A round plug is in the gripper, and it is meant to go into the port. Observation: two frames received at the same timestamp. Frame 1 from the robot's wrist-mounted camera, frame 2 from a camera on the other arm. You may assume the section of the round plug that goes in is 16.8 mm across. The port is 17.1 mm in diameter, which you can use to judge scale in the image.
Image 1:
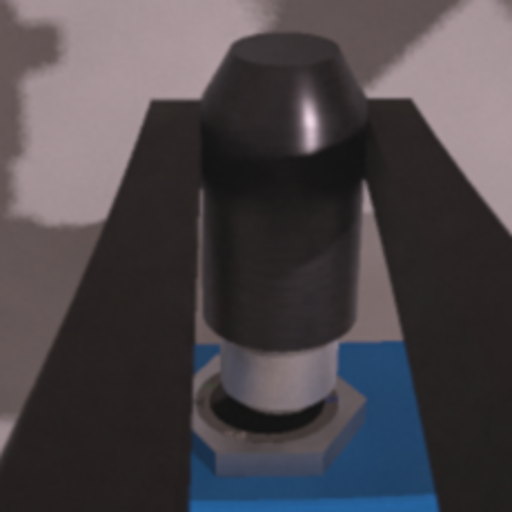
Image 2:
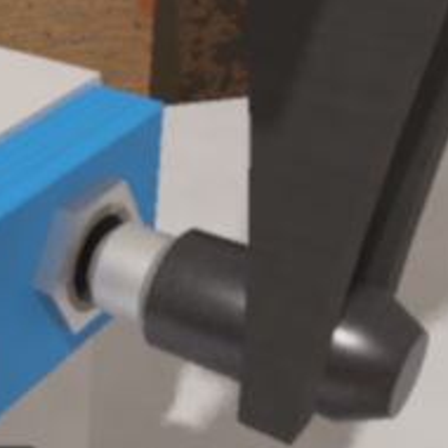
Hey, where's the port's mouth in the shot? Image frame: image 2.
(99, 258)
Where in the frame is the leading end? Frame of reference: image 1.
(278, 390)
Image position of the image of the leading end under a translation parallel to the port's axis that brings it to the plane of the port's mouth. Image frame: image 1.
(277, 404)
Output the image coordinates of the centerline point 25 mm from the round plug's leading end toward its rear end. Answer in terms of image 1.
(281, 242)
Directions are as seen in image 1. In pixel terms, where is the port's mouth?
(266, 401)
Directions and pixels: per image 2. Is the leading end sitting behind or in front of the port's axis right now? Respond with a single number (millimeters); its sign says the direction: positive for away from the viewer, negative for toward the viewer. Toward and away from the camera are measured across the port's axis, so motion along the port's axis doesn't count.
-2
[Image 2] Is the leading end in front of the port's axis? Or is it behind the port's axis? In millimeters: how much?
2 mm in front
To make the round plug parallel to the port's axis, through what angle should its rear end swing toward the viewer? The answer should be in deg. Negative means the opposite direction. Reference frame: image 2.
0
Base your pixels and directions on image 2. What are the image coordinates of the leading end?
(107, 262)
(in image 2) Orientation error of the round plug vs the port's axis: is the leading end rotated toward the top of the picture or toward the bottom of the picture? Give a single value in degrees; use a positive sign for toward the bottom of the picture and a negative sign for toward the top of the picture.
0
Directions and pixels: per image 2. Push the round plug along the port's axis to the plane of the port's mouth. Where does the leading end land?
(95, 257)
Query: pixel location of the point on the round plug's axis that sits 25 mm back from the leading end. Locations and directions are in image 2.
(235, 310)
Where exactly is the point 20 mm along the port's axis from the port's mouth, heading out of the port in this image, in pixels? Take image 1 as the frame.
(269, 286)
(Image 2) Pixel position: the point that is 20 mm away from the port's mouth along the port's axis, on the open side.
(198, 295)
